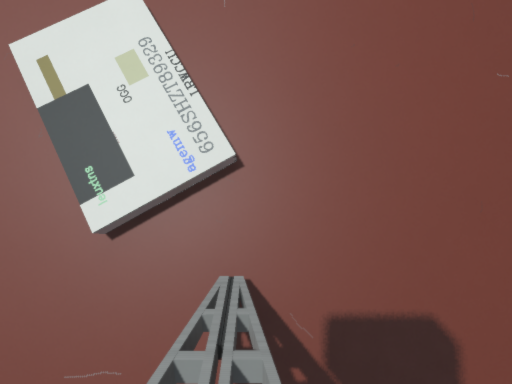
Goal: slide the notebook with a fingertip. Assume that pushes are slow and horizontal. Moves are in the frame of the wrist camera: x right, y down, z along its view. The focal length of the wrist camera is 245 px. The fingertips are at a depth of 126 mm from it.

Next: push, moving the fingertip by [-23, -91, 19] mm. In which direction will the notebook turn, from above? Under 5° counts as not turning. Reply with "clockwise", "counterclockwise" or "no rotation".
counterclockwise
